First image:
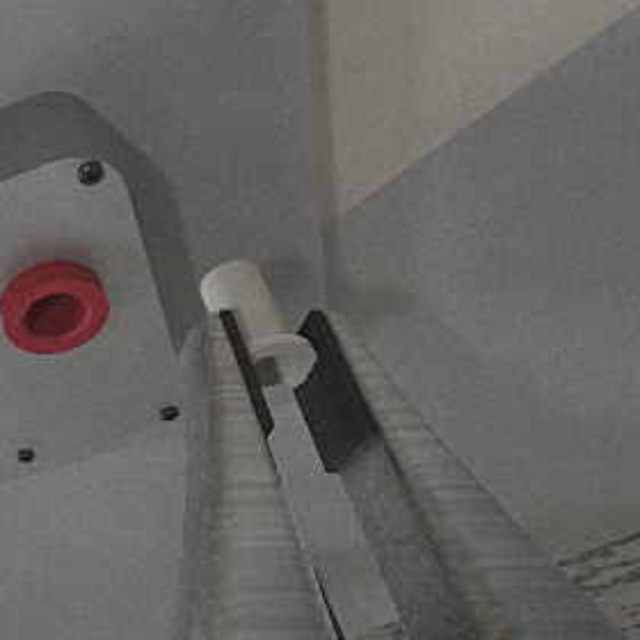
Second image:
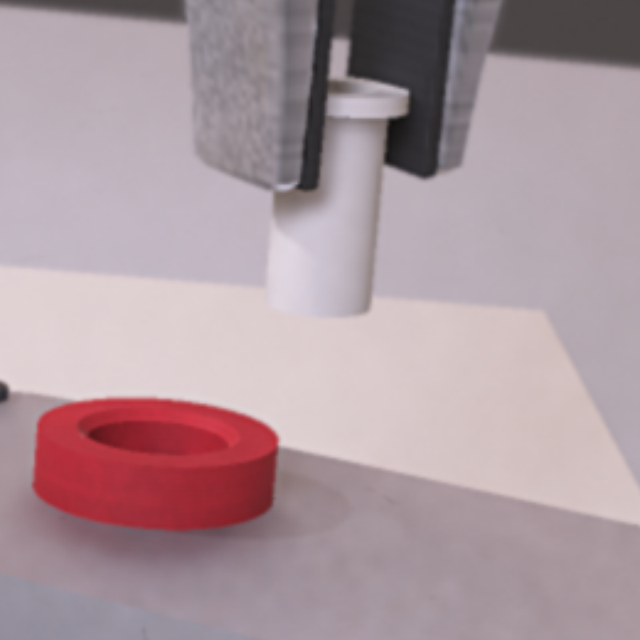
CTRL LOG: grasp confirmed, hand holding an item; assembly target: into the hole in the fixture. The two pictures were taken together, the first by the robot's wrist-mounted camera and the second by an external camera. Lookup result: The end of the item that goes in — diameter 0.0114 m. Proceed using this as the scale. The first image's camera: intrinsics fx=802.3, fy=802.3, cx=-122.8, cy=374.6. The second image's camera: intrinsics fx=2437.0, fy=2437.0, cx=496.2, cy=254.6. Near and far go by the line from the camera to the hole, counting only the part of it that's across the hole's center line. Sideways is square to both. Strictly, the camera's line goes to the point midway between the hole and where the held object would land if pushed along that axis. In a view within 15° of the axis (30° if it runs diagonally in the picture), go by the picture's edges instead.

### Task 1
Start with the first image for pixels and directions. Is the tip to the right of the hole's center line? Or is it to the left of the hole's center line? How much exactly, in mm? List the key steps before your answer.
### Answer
Tip at (229, 282), hole at (56, 318)
Gap along the axis ≈ 6.4 mm
Pushed straight in, it lands at (219, 261)
Its miss has a component of 172.8 px right
Scale that way ≈ 4.99 px/mm
Offset = 172.8 / 4.99 = 34.6 mm
Answer: Right, 34.6 mm
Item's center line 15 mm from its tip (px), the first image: (254, 336)
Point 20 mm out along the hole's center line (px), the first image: (74, 388)
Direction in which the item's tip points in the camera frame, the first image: [-0.03, -0.75, 0.66]
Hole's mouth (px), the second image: (159, 430)
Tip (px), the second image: (317, 304)
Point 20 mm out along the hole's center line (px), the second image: (176, 225)
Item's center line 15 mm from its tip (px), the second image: (329, 167)
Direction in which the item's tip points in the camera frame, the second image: [-0.10, 0.97, 0.21]
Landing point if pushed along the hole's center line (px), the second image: (312, 361)
